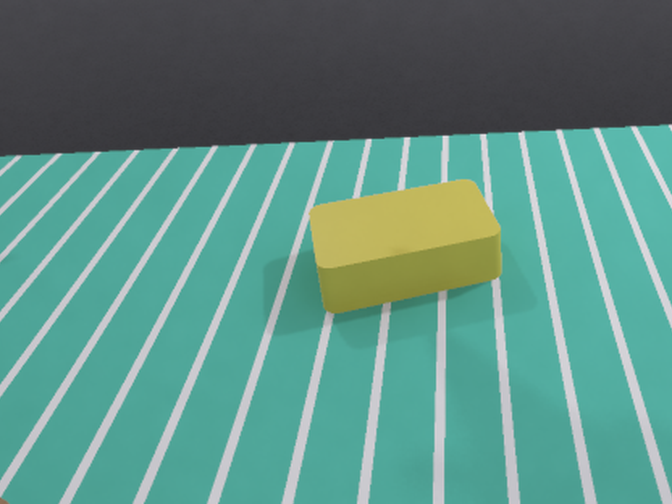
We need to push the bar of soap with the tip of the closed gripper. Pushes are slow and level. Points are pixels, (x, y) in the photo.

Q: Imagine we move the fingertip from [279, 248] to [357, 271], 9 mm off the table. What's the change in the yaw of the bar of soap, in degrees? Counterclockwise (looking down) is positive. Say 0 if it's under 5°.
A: 19

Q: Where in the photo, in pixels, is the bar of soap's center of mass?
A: [404, 241]

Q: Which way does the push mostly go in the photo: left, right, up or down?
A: right
